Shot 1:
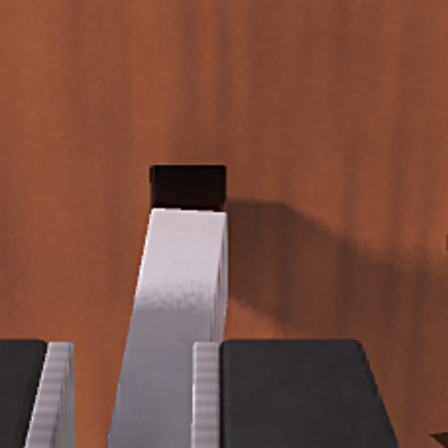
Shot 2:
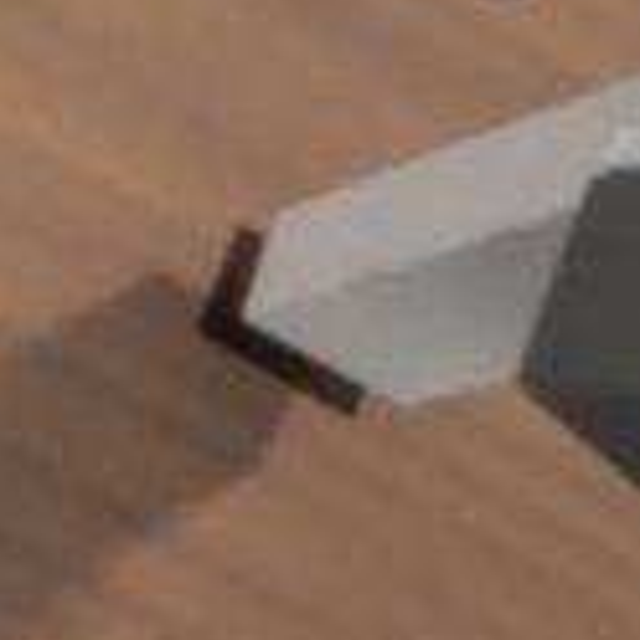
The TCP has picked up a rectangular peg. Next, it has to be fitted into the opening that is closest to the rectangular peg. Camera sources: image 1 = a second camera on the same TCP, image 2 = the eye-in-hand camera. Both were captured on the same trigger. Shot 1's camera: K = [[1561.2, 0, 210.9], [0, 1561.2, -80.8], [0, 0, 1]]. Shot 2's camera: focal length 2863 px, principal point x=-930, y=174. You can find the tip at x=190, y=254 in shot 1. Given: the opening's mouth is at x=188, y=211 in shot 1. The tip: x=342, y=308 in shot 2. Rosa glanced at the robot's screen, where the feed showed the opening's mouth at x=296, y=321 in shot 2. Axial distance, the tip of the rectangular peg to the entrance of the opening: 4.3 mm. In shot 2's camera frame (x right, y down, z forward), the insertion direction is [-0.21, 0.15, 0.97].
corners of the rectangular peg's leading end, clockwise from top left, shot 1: x=151, y=207, x=228, y=212, x=227, y=300, x=153, y=295
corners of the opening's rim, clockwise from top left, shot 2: x=239, y=221, x=397, y=310, x=354, y=422, x=194, y=332
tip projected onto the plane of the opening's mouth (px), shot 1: x=190, y=218
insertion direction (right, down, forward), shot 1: [0.00, -0.47, 0.88]
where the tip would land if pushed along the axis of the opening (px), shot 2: x=283, y=318
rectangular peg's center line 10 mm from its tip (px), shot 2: x=497, y=259
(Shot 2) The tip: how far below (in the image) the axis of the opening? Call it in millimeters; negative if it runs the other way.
0
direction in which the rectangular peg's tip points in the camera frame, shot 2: [-0.22, 0.25, 0.94]
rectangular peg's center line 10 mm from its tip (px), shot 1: x=174, y=354
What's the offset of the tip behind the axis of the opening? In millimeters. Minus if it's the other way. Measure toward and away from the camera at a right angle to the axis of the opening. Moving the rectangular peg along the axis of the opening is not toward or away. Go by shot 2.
-1
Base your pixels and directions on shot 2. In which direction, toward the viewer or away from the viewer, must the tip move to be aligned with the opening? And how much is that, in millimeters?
away, 1 mm
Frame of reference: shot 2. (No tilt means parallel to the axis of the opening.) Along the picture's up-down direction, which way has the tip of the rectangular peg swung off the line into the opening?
Downward
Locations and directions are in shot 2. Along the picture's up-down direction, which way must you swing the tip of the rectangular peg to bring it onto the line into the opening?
Upward
